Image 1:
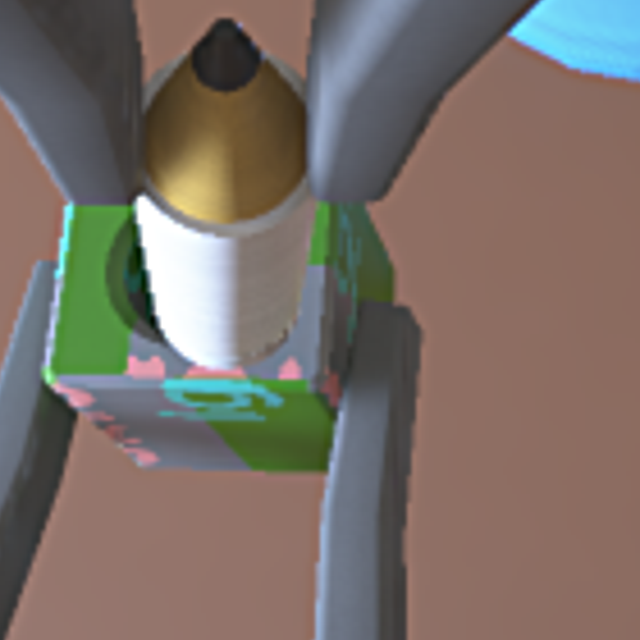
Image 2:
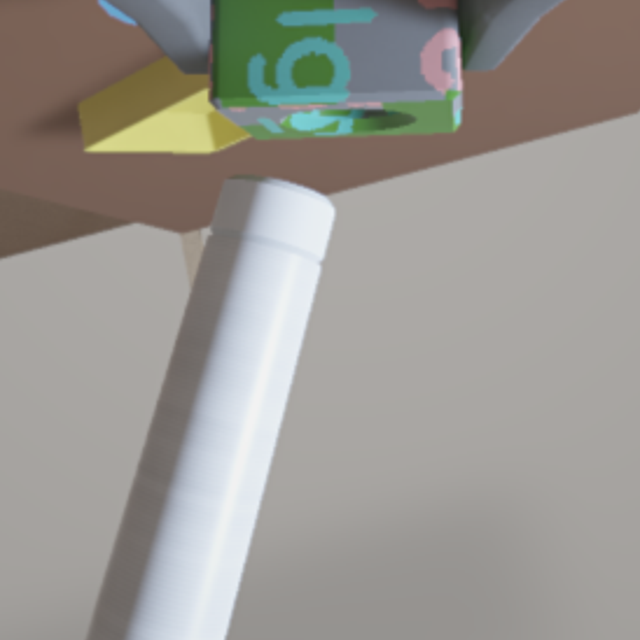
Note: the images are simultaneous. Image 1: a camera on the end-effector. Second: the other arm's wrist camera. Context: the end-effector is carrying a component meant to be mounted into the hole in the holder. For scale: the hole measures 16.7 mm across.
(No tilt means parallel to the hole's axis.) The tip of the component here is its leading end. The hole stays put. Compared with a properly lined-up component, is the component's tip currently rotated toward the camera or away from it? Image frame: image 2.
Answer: The tip is rotated 5.0° away from the camera.
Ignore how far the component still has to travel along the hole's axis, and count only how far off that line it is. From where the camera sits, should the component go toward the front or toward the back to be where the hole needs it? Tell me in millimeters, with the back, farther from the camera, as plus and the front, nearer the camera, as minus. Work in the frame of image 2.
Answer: +6.8 mm
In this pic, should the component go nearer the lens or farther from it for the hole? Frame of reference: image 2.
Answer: Farther
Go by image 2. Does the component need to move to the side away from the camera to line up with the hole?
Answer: Yes
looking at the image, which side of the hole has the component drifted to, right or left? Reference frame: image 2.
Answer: left
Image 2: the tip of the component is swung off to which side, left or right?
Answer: right
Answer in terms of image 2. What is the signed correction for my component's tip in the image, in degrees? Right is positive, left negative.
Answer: -15.5°
